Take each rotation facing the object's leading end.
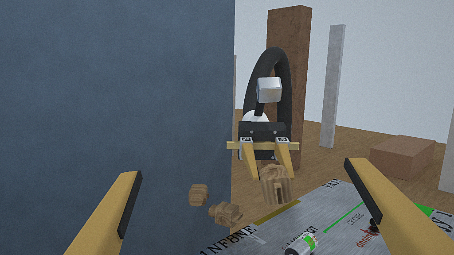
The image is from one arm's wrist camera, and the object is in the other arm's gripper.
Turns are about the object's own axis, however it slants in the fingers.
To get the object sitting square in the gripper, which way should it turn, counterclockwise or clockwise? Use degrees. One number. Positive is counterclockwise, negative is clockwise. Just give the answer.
-12
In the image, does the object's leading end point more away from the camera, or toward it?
Toward
